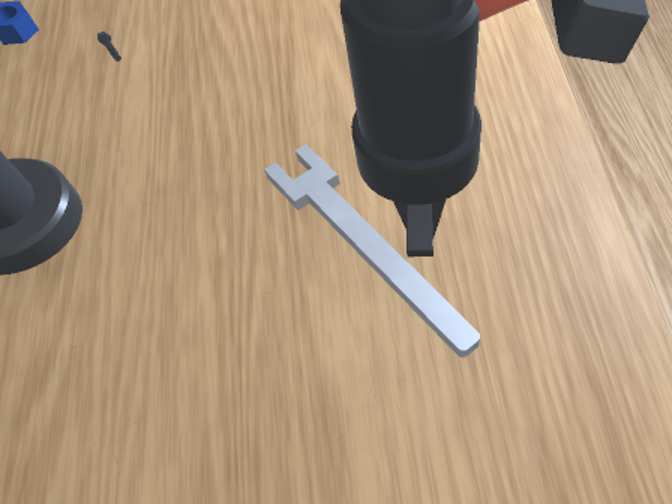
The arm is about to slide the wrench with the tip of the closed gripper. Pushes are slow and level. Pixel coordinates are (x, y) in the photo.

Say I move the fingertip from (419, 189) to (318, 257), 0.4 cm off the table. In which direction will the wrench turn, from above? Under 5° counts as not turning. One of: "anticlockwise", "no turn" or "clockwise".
anticlockwise
